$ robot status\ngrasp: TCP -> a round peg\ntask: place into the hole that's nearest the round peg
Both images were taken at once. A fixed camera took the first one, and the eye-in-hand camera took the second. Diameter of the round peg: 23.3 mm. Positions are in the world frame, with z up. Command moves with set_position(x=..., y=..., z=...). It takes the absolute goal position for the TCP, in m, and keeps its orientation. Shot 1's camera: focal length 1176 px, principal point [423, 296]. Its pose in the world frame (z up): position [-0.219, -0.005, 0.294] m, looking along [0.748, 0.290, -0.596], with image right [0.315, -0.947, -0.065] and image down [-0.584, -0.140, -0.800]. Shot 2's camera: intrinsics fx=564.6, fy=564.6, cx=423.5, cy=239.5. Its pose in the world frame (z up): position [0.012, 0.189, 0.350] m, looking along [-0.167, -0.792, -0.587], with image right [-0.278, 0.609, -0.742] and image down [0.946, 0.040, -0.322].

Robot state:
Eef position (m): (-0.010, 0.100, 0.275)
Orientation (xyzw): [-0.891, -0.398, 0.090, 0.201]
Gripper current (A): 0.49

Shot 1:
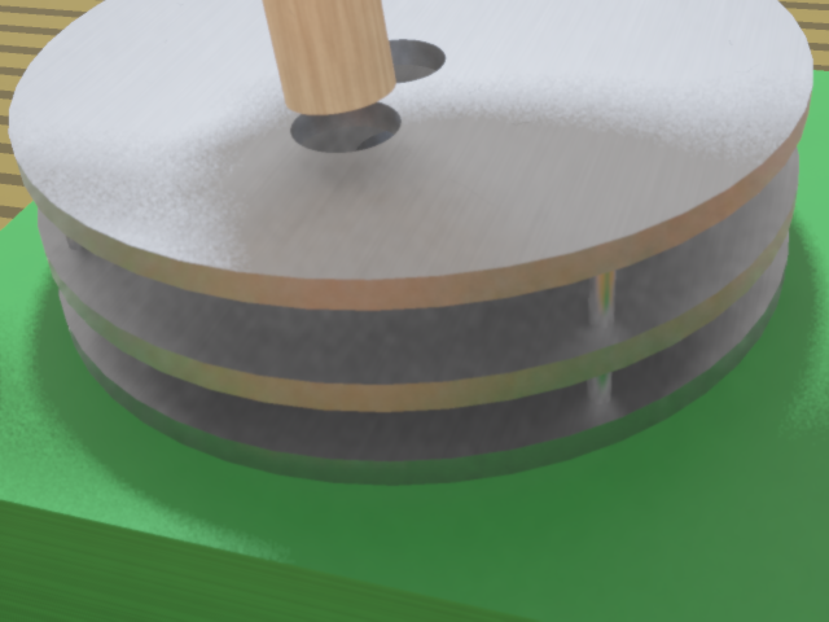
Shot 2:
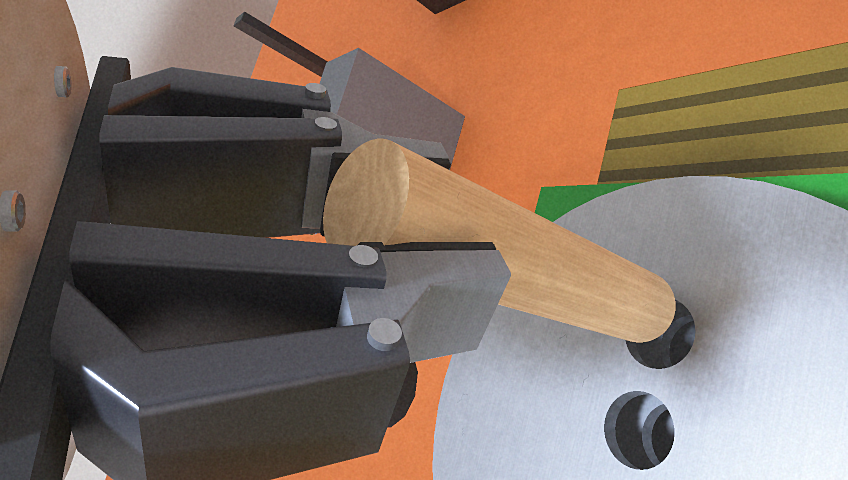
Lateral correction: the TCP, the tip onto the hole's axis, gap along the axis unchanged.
set_position(x=-0.004, y=0.102, z=0.275)
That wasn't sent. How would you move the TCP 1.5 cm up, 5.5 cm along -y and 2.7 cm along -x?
set_position(x=-0.037, y=0.045, z=0.290)
